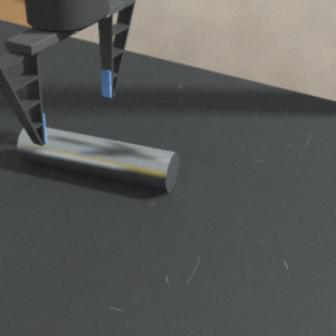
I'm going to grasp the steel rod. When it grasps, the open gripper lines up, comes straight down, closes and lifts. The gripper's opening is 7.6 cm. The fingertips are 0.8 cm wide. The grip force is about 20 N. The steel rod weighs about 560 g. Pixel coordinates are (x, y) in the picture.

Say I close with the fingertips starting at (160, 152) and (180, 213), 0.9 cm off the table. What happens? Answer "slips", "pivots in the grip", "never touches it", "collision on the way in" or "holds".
slips
